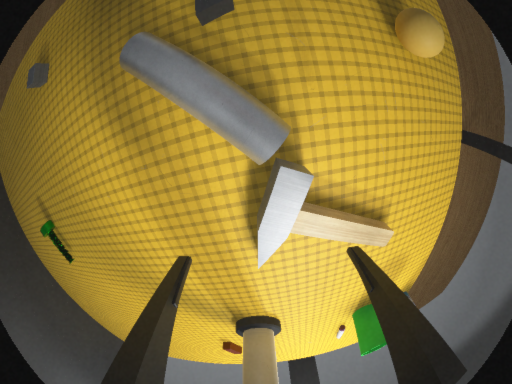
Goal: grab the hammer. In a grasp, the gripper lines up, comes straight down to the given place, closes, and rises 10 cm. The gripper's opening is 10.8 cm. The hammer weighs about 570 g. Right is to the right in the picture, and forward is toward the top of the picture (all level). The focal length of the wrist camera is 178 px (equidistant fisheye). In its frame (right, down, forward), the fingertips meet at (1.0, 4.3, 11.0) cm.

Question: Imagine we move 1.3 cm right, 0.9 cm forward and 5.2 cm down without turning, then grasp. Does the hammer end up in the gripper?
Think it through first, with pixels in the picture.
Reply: Open fingertips: (220, 208) and (337, 203)
Their height above the table: 1.8 cm
Way in: clear.
The fingers overlap it by 1.0 cm from their tips.
Width at the pads: 3.0 cm
Once gripped, the pads press on it about 15° from head-on.
Weight: about 570 g
Center of mass: (284, 212), 1.0 cm horizontally from the middle of where it's gripped
The pads can hold that.
Answer: Yes

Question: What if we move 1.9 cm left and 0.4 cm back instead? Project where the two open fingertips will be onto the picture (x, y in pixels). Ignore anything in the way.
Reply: (169, 260) and (322, 256)

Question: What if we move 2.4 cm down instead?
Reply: (199, 236) and (334, 229)

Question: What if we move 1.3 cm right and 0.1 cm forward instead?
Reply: (209, 257) and (361, 245)

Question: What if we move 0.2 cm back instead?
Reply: (192, 260) and (345, 251)

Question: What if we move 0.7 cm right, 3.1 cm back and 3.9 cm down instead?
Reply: (216, 252) and (327, 245)

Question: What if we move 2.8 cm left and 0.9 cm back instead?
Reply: (160, 263) and (308, 262)

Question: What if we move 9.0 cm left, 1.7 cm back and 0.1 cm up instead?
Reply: (108, 260) and (219, 273)
